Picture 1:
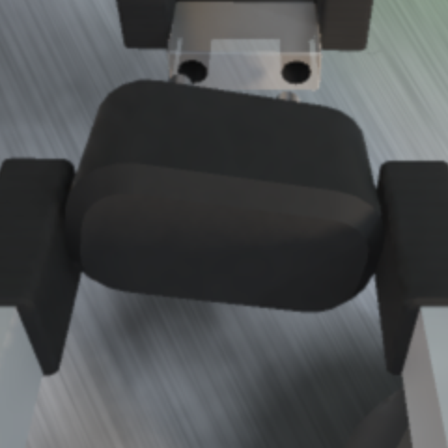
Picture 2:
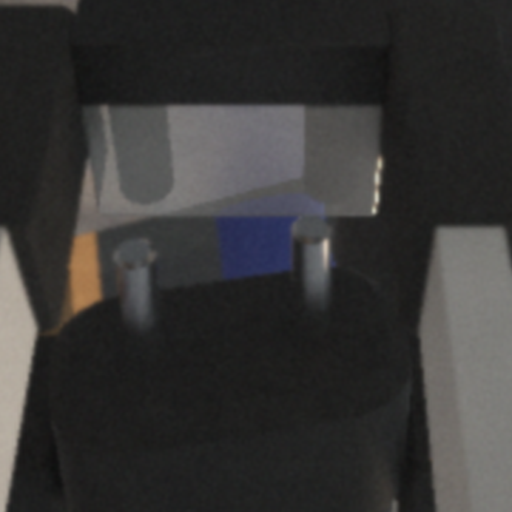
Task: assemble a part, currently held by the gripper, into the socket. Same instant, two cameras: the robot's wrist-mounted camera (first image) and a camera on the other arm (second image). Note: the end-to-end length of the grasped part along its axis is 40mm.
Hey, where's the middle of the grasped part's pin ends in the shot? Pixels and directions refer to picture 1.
(233, 92)
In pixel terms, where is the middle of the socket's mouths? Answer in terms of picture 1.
(244, 72)
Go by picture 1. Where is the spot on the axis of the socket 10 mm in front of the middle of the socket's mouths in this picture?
(243, 108)
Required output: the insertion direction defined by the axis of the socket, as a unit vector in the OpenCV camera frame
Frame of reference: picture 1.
[-0.01, -0.67, 0.74]
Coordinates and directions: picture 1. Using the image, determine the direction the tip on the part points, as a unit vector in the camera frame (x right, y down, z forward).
[-0.03, -0.55, 0.84]
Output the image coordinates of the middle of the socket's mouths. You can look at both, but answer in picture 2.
(238, 182)
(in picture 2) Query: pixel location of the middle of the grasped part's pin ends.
(224, 238)
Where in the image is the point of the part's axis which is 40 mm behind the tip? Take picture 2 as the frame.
(236, 472)
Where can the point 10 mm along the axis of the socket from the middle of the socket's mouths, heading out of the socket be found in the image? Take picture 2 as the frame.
(241, 241)
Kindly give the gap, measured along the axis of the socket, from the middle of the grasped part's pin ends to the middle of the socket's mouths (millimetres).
7.4 mm
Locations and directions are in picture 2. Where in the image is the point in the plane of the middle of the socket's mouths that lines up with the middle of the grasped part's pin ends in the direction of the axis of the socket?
(221, 194)
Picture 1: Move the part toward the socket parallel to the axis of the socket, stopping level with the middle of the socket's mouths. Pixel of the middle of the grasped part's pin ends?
(235, 65)
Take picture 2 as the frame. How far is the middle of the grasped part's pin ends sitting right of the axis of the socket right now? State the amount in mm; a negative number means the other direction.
-1.8
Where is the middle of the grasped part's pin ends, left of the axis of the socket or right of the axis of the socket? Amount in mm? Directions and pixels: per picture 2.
Left, 1.8 mm
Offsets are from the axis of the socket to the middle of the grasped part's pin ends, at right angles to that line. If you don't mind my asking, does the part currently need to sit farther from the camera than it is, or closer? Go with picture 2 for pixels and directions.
farther
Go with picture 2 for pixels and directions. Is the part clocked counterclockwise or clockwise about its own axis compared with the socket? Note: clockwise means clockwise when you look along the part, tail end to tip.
Clockwise
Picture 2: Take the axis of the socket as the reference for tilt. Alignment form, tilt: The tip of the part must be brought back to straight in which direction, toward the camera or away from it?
The tip must be brought back 9.0° toward the camera.
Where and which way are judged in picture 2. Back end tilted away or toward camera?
toward
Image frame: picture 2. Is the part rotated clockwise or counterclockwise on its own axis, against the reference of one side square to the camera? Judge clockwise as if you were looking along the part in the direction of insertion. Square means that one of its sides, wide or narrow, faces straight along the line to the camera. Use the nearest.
Clockwise
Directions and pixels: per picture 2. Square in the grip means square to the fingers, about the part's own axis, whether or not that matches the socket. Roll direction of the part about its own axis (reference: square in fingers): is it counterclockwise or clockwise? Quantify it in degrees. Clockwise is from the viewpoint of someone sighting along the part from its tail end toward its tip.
Clockwise, 10.1°
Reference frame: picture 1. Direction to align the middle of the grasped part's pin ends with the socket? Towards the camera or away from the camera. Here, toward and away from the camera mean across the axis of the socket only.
Away
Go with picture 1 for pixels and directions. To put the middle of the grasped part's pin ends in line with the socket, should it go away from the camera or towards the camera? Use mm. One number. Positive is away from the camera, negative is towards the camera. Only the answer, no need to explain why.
1.4
